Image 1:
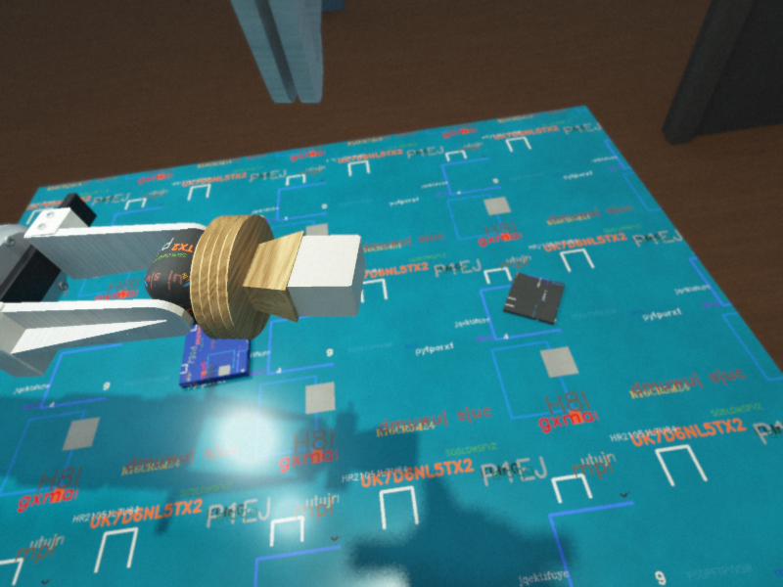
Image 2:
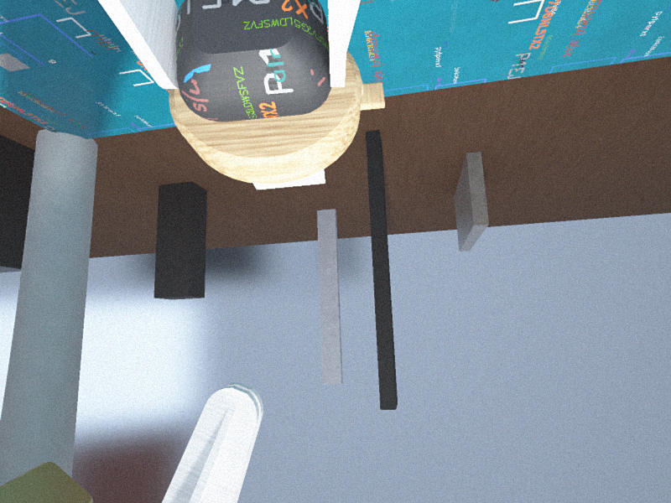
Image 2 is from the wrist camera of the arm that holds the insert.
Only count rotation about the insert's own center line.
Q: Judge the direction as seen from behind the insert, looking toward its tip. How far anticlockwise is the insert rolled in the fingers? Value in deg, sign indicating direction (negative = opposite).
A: 5
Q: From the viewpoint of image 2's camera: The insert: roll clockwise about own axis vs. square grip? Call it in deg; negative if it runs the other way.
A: -5
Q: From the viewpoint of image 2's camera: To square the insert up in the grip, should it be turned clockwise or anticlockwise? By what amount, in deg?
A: Clockwise, 5°
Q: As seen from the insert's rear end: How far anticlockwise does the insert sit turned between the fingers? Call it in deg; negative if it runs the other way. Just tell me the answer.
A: 5
